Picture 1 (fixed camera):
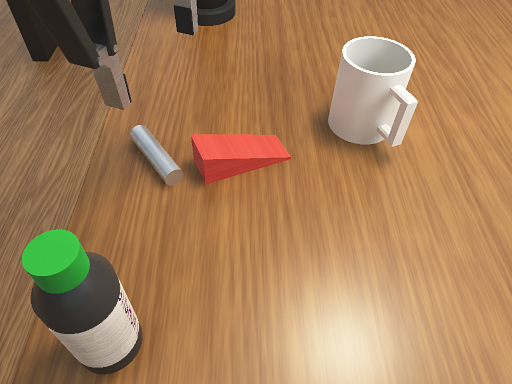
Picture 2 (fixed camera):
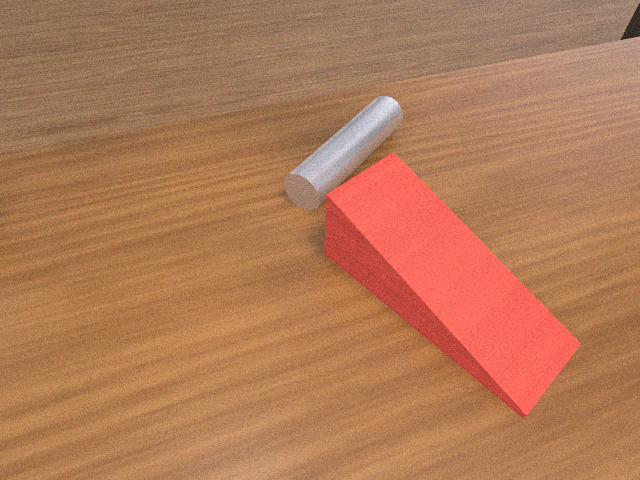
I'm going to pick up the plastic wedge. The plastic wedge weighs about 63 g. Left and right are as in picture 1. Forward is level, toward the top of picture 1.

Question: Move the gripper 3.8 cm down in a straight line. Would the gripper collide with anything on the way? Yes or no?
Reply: No
